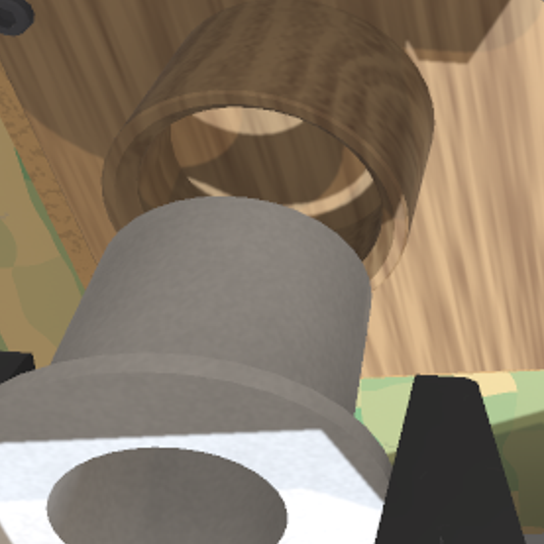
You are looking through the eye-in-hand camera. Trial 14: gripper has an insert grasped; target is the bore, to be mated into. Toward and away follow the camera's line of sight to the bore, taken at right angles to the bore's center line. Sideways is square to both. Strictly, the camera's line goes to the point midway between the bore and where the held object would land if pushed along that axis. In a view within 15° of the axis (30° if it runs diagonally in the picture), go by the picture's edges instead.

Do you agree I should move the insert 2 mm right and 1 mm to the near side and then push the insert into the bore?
No. That move goes the wrong way. Tilt the insert's tail end 5.0° left, pivoting on its leading end. Move the insert 2 mm left and 1 mm to the near side. Then slide it straight in.
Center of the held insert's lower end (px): [238, 294]
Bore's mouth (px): [256, 214]
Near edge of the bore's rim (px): [294, 128]
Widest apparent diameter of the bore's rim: 253 px
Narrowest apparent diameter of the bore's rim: 176 px
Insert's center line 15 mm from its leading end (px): [205, 400]
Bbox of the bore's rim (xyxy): [130, 117, 379, 300]
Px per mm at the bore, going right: 7.9
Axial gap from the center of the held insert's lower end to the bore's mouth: 12 mm
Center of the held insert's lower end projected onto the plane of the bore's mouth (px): [267, 225]
